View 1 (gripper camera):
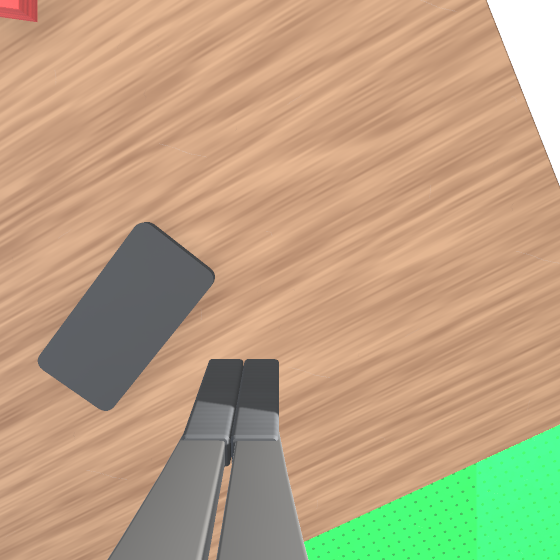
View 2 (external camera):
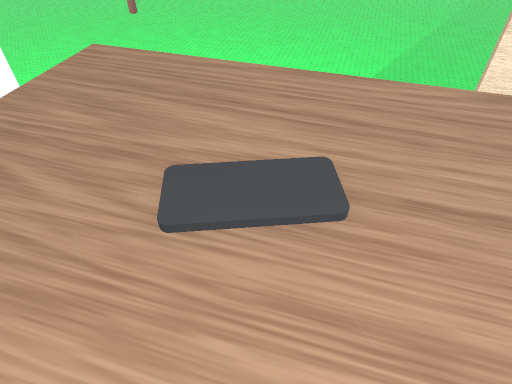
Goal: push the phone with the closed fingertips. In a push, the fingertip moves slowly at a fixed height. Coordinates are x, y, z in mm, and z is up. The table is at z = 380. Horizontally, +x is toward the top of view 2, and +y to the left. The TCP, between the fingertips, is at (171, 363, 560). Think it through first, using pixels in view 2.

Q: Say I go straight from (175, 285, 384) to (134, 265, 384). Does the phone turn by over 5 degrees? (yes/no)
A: Center of mass: (252, 191)
Path: (226, 153) to (249, 184)
Looking along the push, its line passes 2 mm left of the center of mass.
That leaves almost no lever to turn it.
Answer: no
